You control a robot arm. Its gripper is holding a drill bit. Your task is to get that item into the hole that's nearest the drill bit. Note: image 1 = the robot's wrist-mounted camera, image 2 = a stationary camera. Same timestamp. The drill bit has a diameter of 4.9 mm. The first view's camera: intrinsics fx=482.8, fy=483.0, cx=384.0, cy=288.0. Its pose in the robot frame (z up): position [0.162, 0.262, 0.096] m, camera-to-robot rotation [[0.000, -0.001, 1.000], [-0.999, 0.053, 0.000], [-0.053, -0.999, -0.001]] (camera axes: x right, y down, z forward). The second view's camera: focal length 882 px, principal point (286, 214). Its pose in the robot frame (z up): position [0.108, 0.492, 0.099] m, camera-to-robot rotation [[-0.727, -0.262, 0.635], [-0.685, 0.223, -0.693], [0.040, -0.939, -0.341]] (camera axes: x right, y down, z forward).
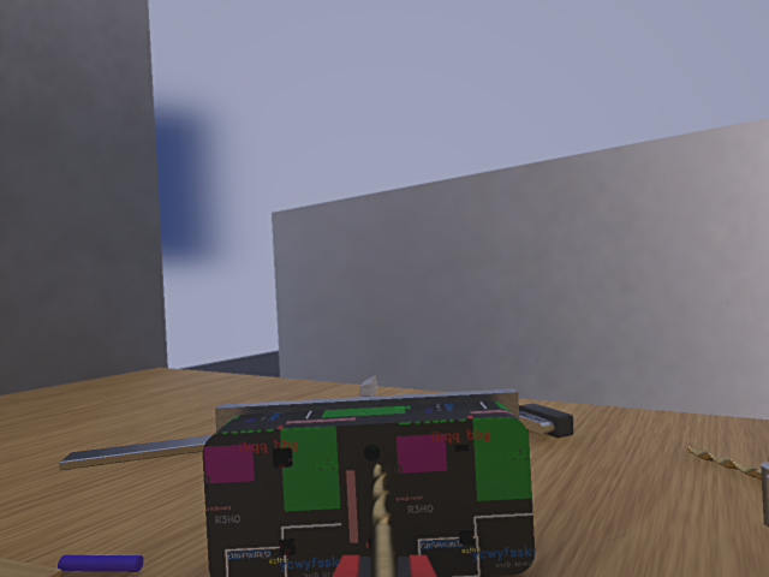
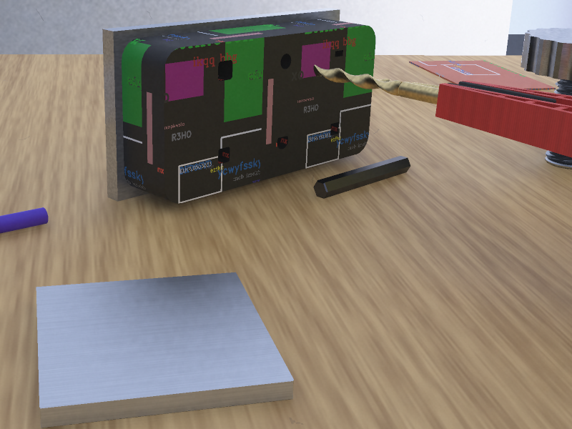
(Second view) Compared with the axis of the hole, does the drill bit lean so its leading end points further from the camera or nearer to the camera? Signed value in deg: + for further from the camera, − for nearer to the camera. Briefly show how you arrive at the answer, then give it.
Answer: Leading end at (316, 70)
30 mm back along its center line: (387, 85)
If it were straight, that would be at (386, 85)
The difference has a component of 0.9 px further from the camera
At about 1.82 px/mm, that's 0.9 / 1.82 = 0.5 mm
Its tail end leans asin(0.5 / 30) = 1° that way, so its leading end points nearer to the camera
=> -1
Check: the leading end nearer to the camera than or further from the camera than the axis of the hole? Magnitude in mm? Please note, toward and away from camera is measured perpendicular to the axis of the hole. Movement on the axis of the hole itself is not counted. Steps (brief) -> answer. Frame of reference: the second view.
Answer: The second view: leading end at (316, 70), hole at (285, 61)
The first view: leading end at (381, 471), hole at (372, 452)
Let g be the gap along the axis, d the offset away from the second view's camera, and s the offset downward in the second view
s ≈ 0.9 mm
In the second view it looks 10.7 mm out along the axis: 0.74 g + 0.67 d = 10.7
In the first view it looks 3.1 mm across the axis (right is positive): 0.99 d - 0.11 s = 3.1
Solving: g = 11.5 mm, d = 3.2 mm
=> 3.2 mm further
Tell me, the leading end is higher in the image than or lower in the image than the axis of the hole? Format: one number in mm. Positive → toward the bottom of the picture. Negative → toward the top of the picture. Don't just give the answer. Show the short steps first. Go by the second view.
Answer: Leading end at (316, 70), hole at (285, 61)
Gap along the axis ≈ 11.6 mm
Pushed straight in, it lands at (291, 65)
Its miss has a component of 2.7 px toward the bottom of the picture
Scale that way ≈ 2.92 px/mm
Offset = 2.7 / 2.92 = 0.9 mm
=> 0.9
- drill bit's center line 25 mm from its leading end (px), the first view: (382, 511)
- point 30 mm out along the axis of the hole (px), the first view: (369, 492)
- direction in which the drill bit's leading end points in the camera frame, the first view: [-0.02, -0.01, 1.00]
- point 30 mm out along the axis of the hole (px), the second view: (353, 75)
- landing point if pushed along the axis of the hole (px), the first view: (381, 457)
